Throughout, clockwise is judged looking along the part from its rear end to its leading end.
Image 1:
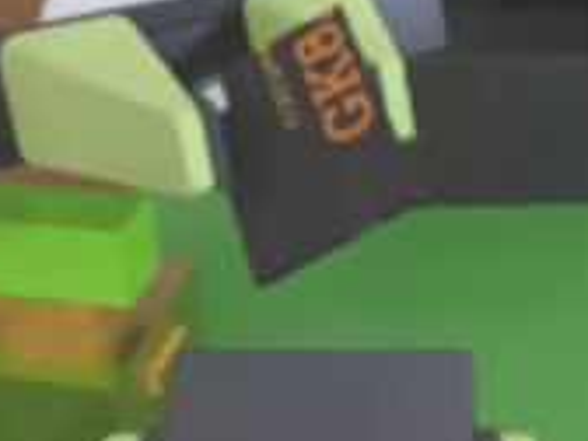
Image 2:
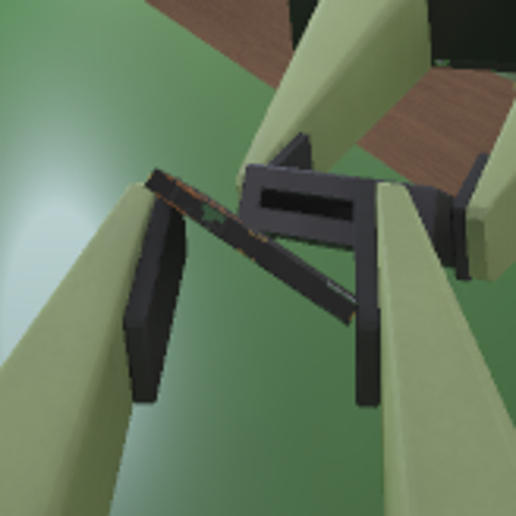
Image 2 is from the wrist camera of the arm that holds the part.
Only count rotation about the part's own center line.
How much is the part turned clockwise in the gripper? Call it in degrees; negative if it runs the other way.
30.2
